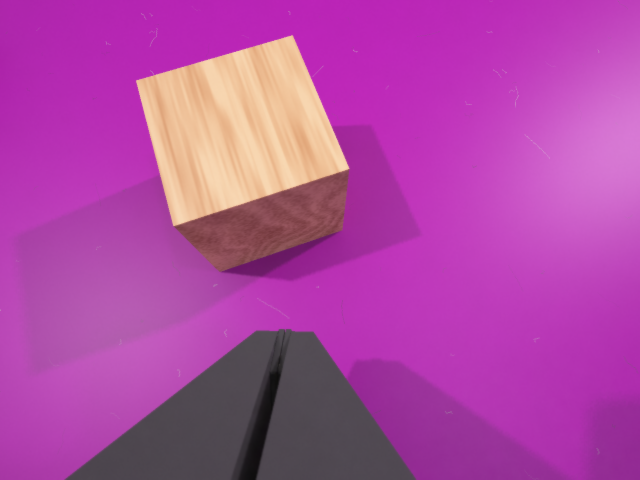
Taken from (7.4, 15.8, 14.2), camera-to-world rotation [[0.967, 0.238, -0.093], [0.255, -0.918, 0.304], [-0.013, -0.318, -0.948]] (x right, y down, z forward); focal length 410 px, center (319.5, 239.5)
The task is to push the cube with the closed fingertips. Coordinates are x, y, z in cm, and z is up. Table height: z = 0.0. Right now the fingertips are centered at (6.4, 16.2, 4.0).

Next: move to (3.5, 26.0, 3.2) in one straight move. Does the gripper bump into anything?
Yes

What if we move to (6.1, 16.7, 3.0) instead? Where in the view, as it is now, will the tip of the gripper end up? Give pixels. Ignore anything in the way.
(286, 333)
